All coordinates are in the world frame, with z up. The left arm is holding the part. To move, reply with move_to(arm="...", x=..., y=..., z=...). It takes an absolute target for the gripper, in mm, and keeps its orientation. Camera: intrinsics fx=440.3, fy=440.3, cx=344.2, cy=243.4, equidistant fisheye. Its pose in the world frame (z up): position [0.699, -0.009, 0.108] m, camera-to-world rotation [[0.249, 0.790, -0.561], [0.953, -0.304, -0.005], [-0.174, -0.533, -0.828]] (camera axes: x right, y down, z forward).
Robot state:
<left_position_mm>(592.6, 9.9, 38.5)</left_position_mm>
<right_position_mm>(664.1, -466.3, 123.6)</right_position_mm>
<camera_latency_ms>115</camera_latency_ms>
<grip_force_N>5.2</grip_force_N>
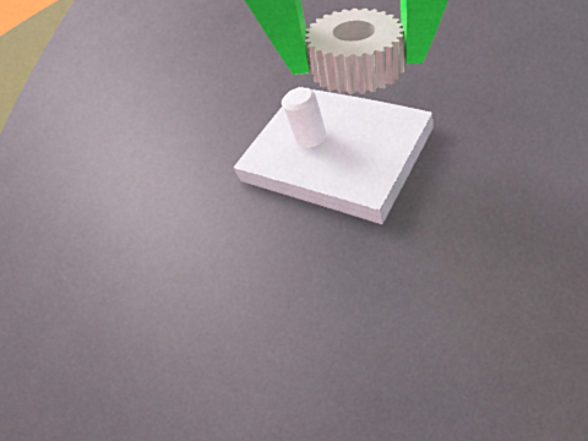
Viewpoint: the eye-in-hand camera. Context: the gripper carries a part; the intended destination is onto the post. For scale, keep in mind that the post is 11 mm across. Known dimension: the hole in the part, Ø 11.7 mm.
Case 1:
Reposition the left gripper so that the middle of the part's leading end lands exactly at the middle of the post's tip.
move_to(arm="left", x=585.6, y=-9.1, z=29.3)
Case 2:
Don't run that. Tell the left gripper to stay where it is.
move_to(arm="left", x=592.6, y=9.9, z=38.5)
